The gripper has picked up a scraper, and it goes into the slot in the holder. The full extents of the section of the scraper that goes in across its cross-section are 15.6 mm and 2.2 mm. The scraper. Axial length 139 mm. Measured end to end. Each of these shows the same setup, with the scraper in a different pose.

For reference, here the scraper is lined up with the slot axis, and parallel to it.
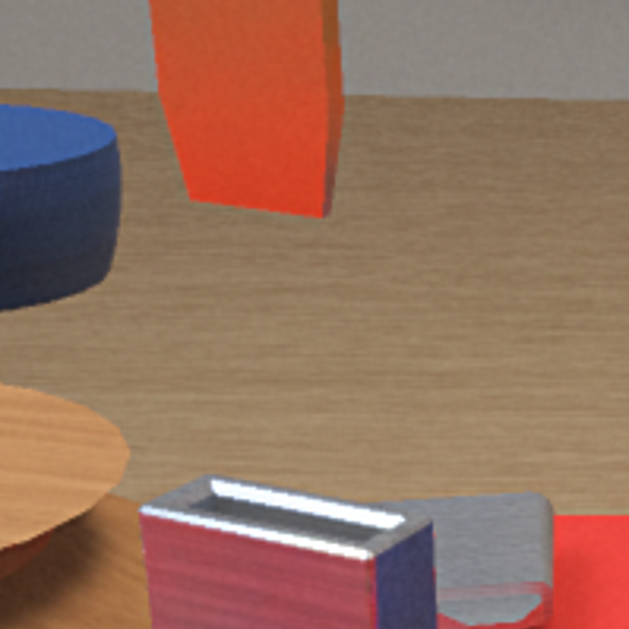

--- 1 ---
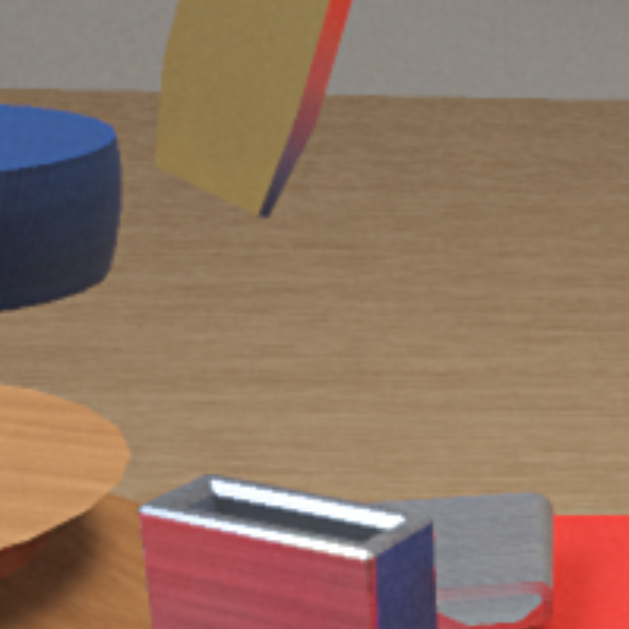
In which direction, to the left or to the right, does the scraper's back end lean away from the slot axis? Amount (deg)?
Right, 21°

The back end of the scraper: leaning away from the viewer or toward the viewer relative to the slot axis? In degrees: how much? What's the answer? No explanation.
Away, 5°

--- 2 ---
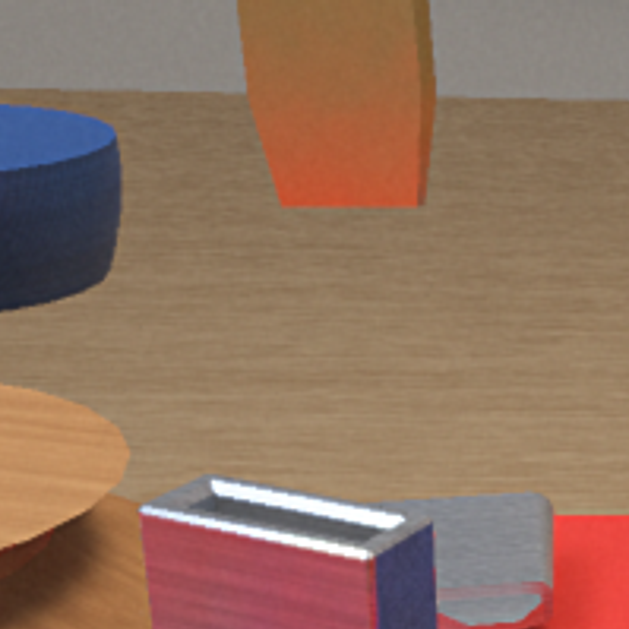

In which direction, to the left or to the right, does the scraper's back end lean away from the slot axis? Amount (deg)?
Left, 2°

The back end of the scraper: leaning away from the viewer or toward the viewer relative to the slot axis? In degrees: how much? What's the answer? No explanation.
Away, 8°

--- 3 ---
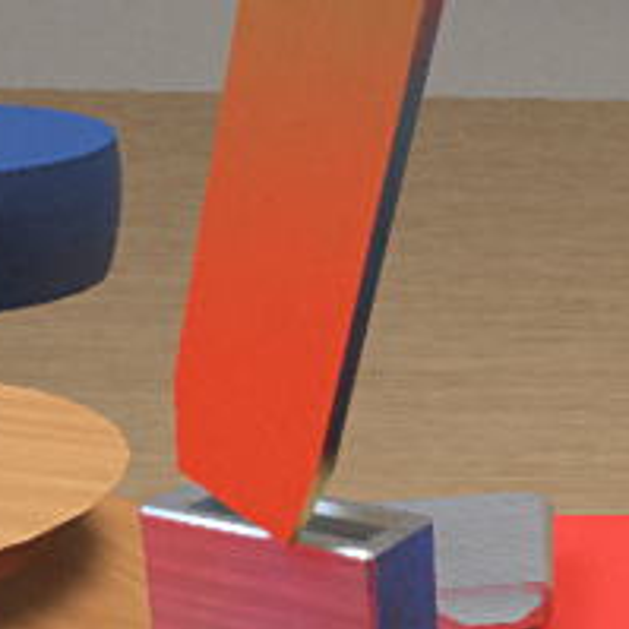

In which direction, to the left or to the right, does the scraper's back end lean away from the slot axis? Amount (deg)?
Right, 14°

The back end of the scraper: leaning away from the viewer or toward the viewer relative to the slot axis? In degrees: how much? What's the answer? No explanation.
Toward, 13°

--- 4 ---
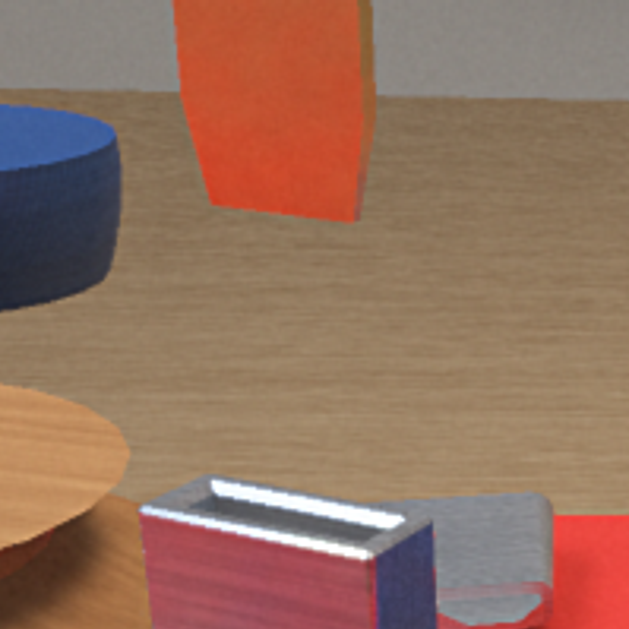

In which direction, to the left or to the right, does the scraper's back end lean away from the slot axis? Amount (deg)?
Right, 1°

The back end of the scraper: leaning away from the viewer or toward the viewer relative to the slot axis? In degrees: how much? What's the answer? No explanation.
Toward, 1°

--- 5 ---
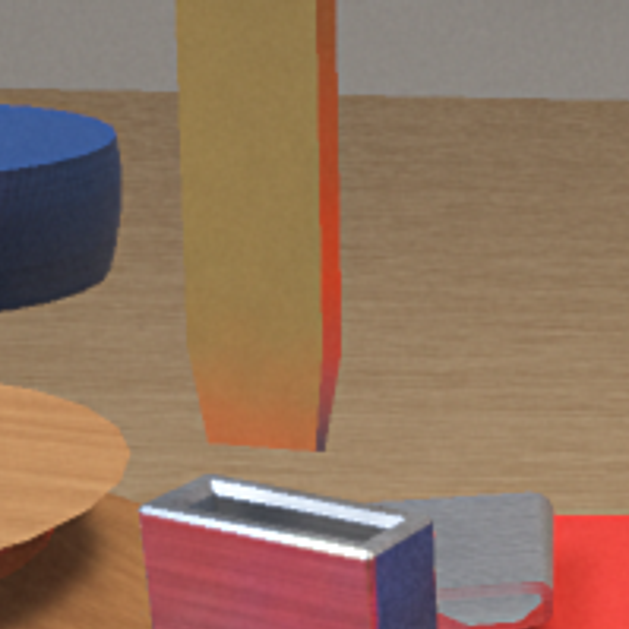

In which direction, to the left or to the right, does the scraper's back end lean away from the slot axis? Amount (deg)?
Right, 3°

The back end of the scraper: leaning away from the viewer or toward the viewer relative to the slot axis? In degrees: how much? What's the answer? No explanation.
Away, 15°

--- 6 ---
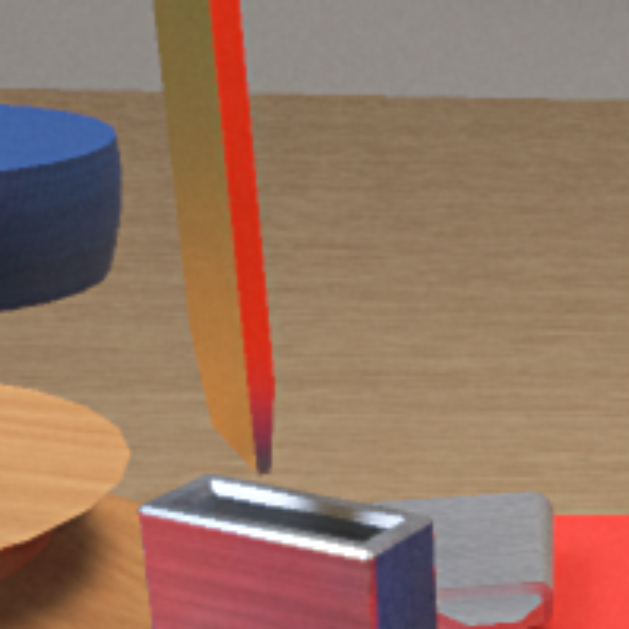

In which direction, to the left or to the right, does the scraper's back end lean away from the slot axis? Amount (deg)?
0°

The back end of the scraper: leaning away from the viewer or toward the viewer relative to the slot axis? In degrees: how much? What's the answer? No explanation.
Toward, 3°
